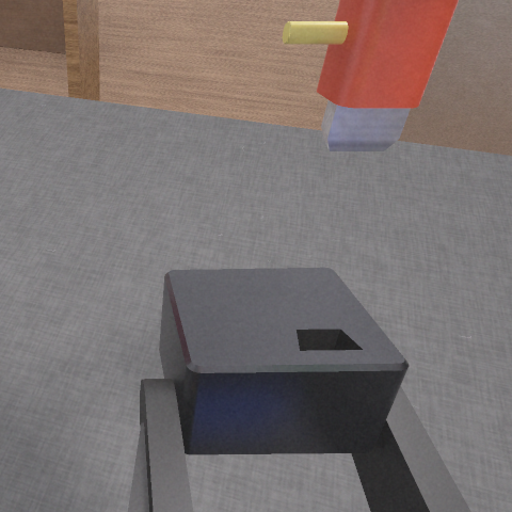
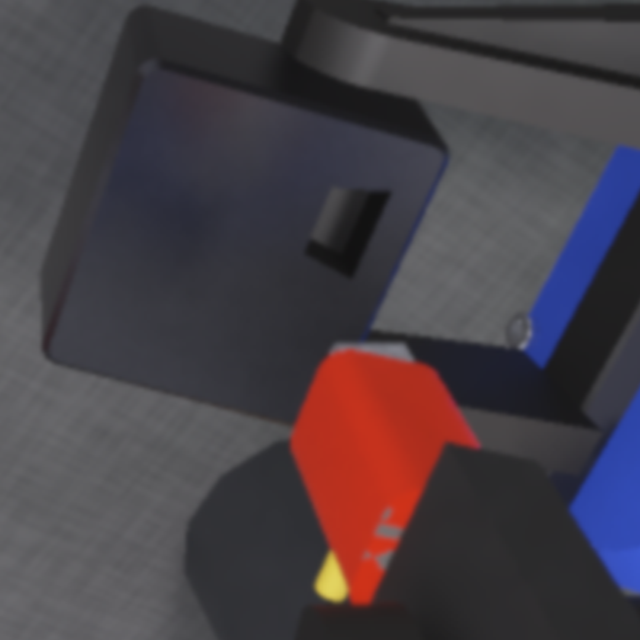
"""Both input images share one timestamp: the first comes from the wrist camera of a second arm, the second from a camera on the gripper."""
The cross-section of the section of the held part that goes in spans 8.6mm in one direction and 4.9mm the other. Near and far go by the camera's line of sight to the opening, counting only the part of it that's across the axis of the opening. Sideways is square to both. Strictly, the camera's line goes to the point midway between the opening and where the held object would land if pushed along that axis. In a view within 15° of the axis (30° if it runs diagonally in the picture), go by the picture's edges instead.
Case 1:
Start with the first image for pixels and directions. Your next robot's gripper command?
Tilt the held part's rear end 3 degrees to the left, pivoting on its tip. Move the held part 3 mm to the right and 3 mm nearer to the camera. Then push it straight in.
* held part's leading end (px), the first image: (350, 146)
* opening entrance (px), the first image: (324, 339)
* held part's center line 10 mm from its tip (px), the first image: (378, 57)
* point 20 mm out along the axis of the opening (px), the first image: (363, 210)
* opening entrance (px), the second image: (344, 228)
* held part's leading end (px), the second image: (346, 377)
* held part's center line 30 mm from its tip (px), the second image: (465, 619)
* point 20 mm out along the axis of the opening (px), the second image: (389, 330)
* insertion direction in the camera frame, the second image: [0.05, -0.50, 0.86]
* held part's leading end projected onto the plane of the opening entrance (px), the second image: (293, 233)
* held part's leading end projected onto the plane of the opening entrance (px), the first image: (303, 323)
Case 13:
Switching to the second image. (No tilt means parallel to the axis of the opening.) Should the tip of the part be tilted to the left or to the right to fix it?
The tip should be tilted to the right.
